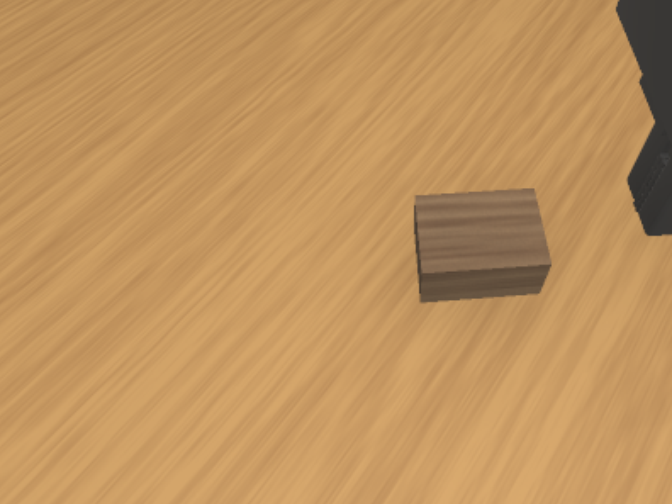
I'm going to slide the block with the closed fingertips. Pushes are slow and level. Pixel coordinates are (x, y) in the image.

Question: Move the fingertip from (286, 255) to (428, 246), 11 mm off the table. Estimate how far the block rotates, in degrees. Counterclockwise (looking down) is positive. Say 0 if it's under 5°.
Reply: 0
